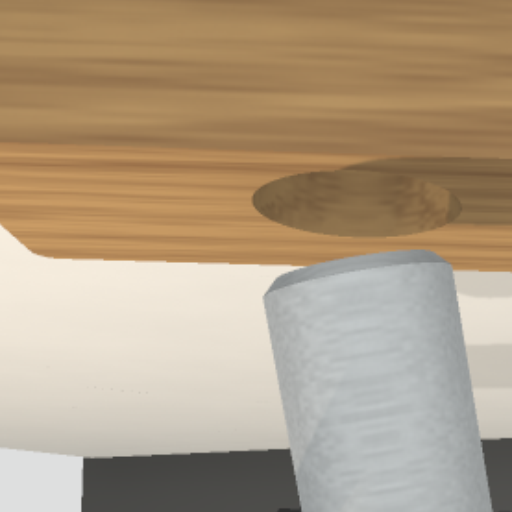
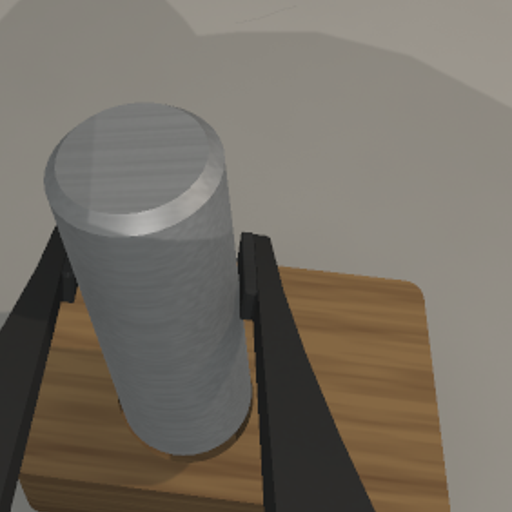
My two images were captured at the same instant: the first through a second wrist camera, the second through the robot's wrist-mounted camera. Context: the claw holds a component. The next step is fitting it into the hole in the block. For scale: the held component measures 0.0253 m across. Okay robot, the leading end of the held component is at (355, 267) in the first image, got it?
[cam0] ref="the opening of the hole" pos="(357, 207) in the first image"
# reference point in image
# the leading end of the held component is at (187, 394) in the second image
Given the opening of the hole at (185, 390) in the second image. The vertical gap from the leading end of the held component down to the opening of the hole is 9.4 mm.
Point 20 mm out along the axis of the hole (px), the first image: (353, 353)
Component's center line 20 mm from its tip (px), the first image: (381, 417)
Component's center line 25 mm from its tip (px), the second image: (170, 324)
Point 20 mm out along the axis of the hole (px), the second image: (192, 353)
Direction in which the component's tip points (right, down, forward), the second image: [0.14, 0.73, 0.66]
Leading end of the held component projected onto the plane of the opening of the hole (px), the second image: (183, 410)
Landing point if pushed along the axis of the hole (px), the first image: (356, 197)
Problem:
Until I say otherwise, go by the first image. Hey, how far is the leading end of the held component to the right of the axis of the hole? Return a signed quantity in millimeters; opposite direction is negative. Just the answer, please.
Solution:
-0.1
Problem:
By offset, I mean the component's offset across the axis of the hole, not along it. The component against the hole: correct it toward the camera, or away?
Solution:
away
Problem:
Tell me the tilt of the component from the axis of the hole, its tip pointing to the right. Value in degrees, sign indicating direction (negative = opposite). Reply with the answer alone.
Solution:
-11.4
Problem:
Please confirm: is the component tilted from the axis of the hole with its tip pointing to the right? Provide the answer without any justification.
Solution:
No
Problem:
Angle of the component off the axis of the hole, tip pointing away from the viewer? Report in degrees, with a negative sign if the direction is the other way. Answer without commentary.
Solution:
-7.7
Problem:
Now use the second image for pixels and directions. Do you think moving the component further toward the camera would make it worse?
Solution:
Yes
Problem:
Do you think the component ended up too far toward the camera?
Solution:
Yes
